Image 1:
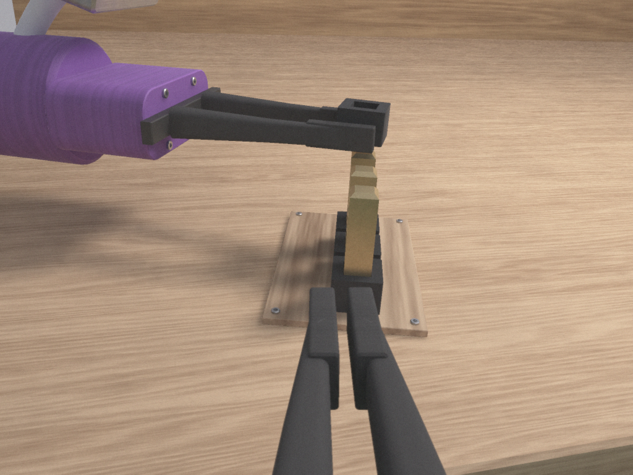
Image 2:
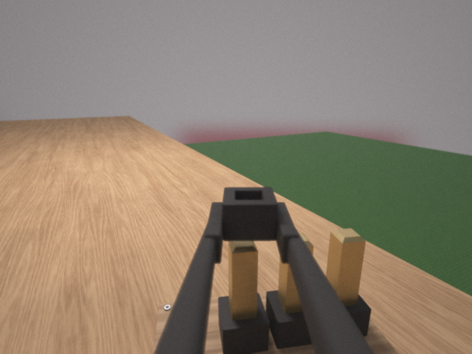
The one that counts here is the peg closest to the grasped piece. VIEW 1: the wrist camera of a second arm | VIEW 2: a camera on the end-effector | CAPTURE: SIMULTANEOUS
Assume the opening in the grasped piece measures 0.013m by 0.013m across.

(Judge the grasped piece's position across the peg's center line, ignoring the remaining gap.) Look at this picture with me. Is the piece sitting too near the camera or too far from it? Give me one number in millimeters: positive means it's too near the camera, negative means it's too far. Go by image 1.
+2.6 mm
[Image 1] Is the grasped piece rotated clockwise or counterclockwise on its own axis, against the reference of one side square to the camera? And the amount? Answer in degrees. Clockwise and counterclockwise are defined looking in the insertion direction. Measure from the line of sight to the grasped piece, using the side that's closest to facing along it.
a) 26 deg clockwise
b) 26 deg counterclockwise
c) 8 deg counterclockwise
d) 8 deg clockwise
d
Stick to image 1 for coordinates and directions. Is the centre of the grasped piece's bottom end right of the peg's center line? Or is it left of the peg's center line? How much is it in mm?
1.8 mm left
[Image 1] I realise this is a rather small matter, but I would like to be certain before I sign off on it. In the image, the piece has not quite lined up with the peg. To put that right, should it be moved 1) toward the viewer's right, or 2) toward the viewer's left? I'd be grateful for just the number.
1
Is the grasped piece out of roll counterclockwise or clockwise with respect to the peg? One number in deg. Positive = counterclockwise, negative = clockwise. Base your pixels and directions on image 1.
-9
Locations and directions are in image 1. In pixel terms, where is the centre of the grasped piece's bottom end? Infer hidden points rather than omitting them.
[361, 138]
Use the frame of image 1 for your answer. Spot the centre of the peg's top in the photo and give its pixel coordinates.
[363, 151]
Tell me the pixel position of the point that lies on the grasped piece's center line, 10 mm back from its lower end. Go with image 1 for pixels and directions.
[363, 119]
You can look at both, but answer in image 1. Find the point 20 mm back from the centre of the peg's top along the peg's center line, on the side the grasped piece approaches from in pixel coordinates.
[367, 113]
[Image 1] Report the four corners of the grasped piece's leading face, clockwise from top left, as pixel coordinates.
[343, 130], [387, 135], [381, 147], [334, 141]
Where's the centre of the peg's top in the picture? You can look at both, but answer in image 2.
[242, 241]
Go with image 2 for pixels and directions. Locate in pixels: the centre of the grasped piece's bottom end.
[248, 229]
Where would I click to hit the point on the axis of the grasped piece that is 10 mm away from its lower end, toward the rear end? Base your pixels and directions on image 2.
[248, 209]
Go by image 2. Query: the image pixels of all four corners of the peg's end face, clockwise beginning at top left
[232, 238], [249, 236], [253, 245], [235, 247]
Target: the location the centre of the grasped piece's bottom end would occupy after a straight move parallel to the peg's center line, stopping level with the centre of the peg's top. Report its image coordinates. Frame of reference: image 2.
[248, 243]
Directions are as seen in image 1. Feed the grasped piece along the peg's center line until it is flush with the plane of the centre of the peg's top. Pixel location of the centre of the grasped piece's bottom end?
[360, 152]
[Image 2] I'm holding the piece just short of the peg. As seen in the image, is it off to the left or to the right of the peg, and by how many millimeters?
To the right, 2.9 mm
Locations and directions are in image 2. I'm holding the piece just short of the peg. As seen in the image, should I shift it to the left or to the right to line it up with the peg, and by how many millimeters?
To the left, 2.9 mm
